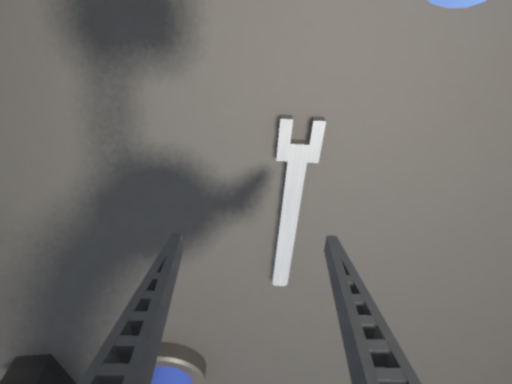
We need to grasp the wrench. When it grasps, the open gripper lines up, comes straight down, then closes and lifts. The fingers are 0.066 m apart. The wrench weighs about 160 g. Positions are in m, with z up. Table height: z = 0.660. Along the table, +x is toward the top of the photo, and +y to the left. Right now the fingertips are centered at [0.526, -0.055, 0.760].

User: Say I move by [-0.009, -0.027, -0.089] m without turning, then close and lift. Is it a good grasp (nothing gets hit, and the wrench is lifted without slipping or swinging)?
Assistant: No

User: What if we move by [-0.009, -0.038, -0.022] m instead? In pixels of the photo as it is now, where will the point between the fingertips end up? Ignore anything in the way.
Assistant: [326, 226]

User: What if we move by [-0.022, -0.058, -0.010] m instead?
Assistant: [365, 261]

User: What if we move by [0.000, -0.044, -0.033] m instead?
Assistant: [334, 201]

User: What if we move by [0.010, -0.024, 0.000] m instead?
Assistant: [308, 225]
